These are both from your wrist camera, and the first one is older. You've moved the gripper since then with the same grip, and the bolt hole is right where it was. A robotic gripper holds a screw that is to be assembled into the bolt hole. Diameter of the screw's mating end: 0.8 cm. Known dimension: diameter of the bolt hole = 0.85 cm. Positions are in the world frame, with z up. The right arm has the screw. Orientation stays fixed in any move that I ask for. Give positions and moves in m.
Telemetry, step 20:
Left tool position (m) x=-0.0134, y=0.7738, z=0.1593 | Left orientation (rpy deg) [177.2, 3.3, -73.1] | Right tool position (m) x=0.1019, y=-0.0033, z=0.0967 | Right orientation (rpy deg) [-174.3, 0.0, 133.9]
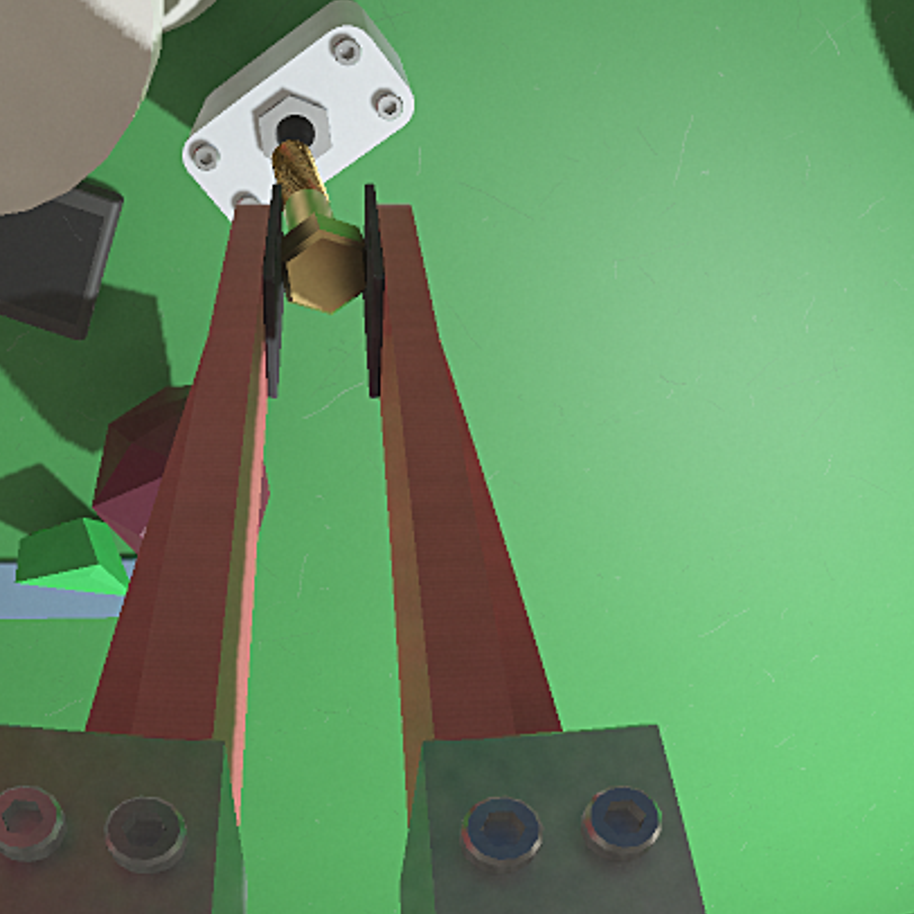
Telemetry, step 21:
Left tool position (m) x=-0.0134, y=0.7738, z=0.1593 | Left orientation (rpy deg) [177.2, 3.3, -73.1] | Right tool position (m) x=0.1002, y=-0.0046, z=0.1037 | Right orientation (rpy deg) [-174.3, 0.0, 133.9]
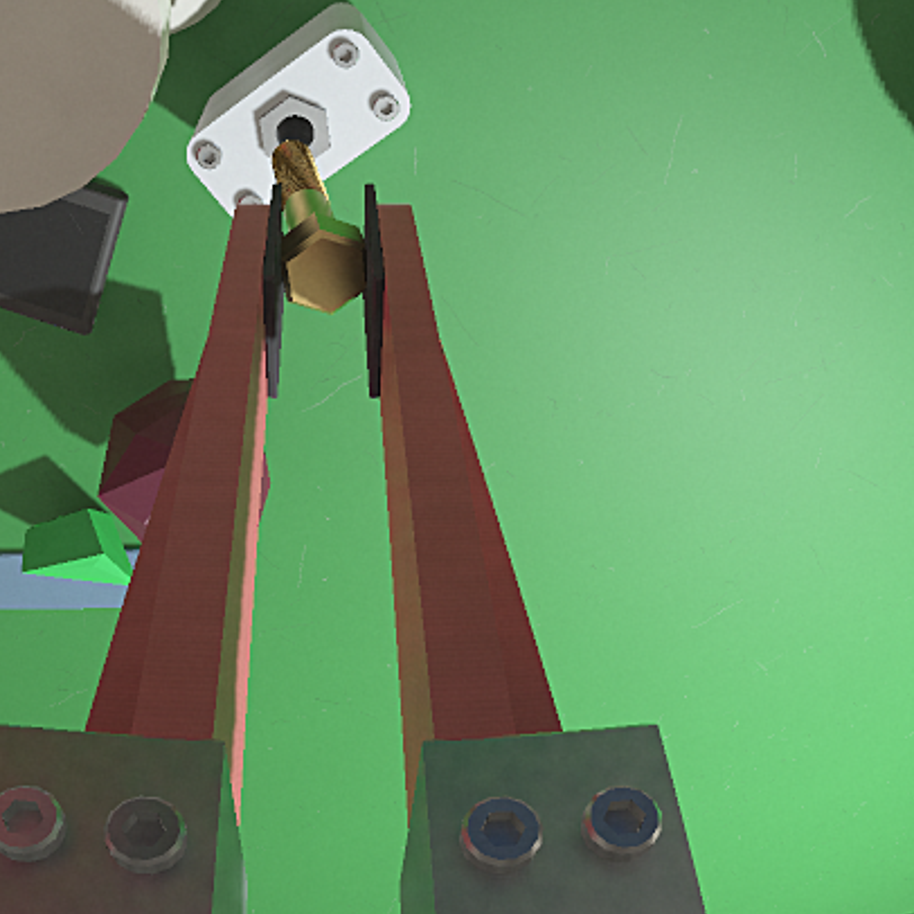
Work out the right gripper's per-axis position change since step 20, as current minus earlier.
x=-0.0017, y=-0.0013, z=0.0070
